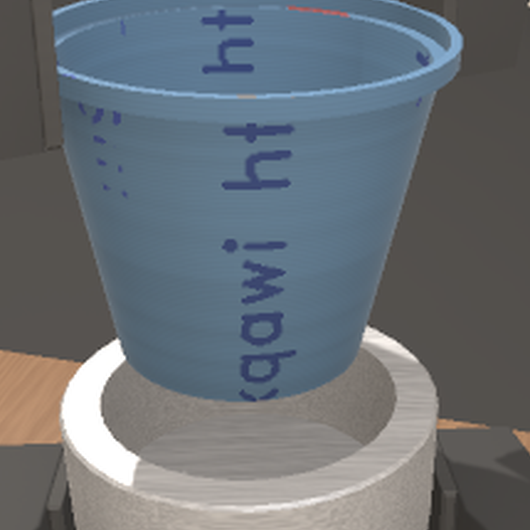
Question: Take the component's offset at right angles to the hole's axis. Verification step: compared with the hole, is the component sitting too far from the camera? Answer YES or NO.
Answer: YES

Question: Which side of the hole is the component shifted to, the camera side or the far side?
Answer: The far side, 6.6 mm.

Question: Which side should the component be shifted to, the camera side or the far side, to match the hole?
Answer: The camera side, 6.6 mm.

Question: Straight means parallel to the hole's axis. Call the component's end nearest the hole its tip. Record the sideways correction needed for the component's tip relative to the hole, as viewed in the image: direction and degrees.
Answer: Right, 2°

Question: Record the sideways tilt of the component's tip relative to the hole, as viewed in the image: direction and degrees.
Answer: Left, 2°
